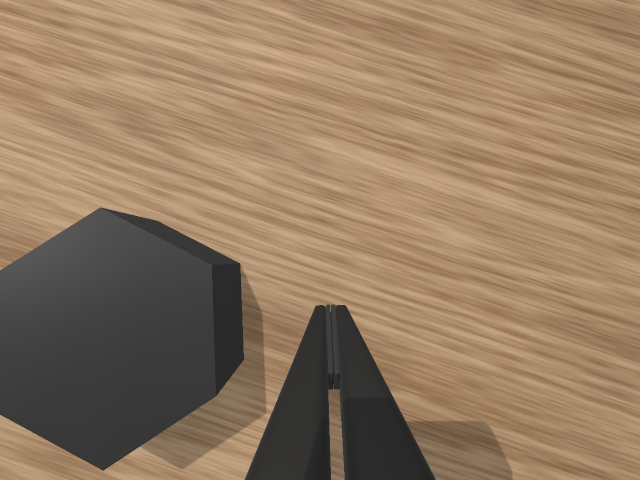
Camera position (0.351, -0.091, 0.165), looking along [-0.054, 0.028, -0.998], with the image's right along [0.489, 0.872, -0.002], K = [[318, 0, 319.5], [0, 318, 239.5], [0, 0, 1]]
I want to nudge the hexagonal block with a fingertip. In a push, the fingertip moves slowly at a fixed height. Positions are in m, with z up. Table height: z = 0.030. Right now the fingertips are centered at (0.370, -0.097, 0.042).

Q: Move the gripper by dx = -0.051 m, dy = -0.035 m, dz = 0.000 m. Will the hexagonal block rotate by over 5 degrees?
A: Yes.
